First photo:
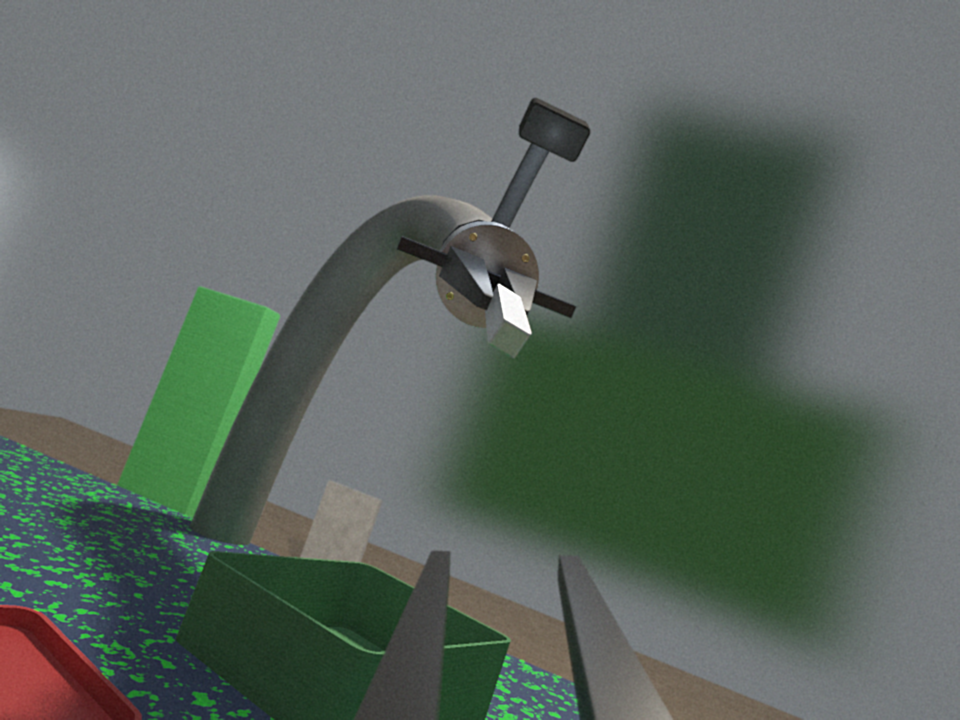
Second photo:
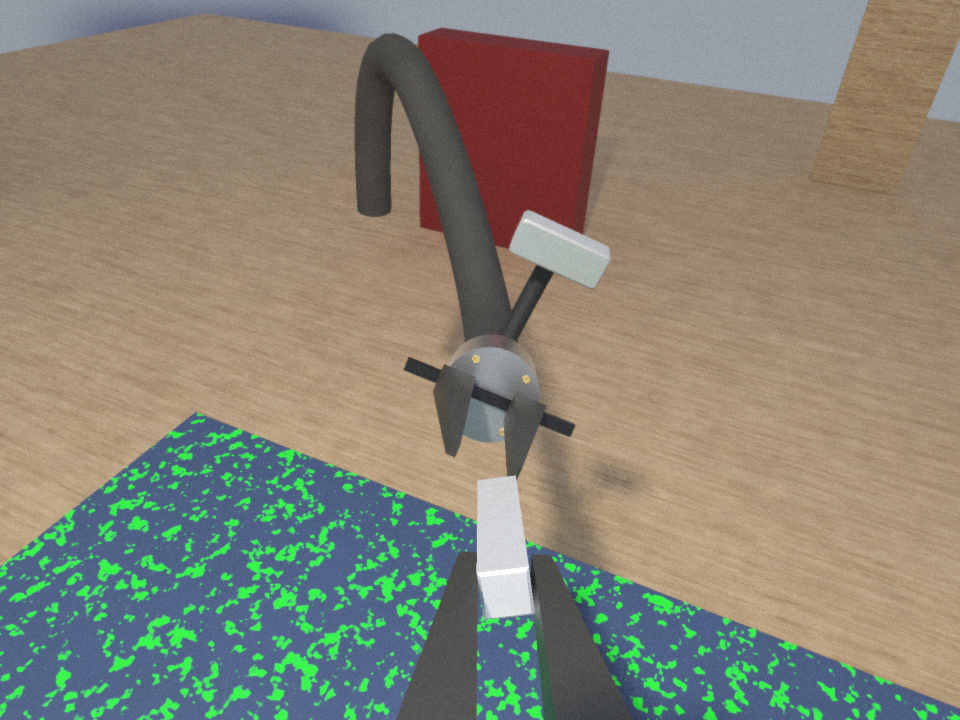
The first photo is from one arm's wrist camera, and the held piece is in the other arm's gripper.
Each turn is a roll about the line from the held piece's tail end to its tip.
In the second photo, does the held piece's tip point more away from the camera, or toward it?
away

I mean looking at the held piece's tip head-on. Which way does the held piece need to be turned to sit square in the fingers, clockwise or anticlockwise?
anticlockwise

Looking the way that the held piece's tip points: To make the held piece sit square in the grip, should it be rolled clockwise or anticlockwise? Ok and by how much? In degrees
clockwise, 10 degrees

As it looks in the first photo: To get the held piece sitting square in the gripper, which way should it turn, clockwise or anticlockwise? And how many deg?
anticlockwise, 10 degrees

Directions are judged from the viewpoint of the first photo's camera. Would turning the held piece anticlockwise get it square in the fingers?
yes
